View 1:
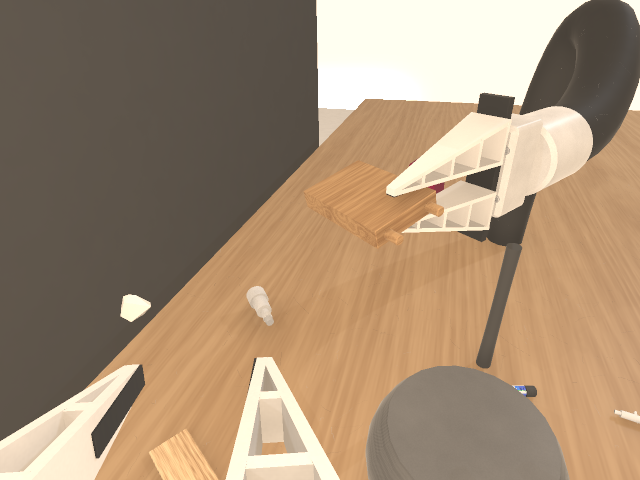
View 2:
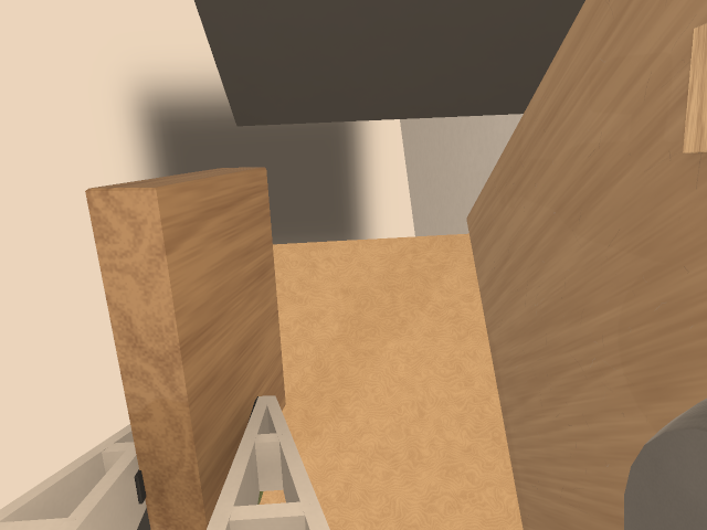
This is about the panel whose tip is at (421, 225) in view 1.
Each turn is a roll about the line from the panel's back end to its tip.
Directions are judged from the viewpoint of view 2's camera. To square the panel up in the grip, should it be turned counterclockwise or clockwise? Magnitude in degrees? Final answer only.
Counterclockwise, 13°

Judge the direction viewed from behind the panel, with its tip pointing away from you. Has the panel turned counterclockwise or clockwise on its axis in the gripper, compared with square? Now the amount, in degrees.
Clockwise, 13°
